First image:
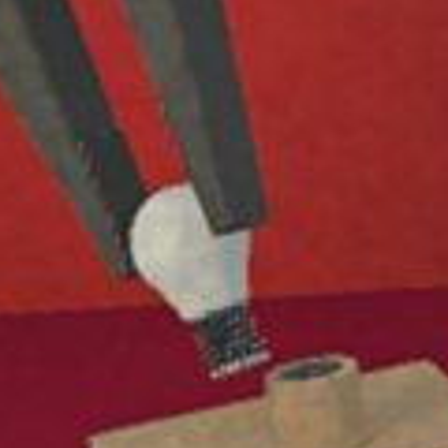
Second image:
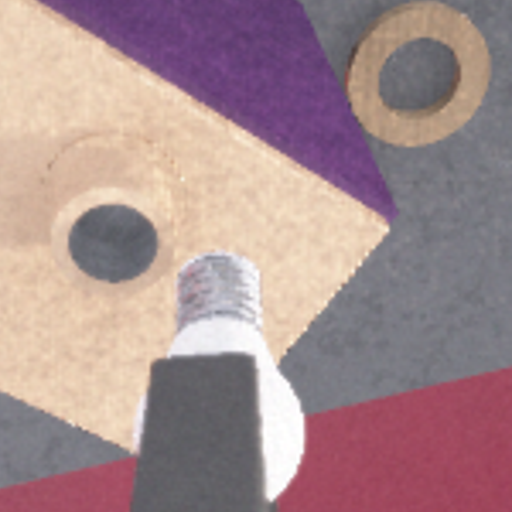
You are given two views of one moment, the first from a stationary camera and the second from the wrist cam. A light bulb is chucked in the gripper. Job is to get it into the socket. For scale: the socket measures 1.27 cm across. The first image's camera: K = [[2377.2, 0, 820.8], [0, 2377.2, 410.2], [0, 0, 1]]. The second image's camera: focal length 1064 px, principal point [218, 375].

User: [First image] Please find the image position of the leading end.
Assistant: [240, 367]
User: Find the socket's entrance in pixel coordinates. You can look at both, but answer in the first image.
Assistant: [310, 371]
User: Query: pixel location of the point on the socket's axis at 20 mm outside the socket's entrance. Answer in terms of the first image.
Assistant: [291, 271]
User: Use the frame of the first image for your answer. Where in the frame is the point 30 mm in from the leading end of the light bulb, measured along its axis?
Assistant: [181, 219]
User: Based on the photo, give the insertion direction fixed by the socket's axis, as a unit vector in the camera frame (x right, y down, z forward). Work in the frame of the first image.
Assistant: [0.12, 0.94, 0.31]
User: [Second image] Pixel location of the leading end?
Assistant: [218, 276]
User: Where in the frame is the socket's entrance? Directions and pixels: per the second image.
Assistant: [113, 244]
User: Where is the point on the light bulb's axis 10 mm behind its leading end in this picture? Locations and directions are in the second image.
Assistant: [218, 334]
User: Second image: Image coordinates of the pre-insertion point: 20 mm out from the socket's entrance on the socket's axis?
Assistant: [113, 321]
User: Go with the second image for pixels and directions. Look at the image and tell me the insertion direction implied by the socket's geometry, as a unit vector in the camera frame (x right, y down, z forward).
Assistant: [-0.08, -0.59, 0.81]
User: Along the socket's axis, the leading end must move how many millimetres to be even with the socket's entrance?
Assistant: 5.1 mm
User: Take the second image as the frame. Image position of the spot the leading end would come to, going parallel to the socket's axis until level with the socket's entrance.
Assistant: [216, 258]
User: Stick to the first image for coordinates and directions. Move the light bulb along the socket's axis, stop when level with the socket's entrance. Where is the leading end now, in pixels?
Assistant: [246, 393]
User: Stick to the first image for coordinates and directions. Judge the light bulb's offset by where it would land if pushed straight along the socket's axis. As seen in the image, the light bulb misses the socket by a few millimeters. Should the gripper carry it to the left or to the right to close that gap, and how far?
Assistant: To the right, 12.6 mm
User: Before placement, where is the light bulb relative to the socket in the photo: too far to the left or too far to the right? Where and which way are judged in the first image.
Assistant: It's too far to the left.
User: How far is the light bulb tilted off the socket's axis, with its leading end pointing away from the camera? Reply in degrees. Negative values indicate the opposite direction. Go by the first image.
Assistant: -18
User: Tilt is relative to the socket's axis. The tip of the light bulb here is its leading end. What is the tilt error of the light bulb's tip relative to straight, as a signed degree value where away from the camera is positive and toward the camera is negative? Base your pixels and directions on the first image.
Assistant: -18°
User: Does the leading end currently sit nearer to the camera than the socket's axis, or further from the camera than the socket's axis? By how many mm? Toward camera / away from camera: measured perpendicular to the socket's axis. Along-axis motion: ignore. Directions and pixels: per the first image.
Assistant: Nearer, 7.8 mm
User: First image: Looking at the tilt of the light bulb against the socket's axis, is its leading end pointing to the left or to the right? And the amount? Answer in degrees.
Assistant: Right, 10°
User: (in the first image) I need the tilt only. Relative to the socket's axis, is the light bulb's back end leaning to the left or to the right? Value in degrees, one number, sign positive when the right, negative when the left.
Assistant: -10
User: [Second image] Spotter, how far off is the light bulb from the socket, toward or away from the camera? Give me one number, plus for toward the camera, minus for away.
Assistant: -3.5 mm
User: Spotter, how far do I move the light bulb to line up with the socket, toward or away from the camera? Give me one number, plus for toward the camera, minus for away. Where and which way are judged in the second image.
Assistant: +3.5 mm
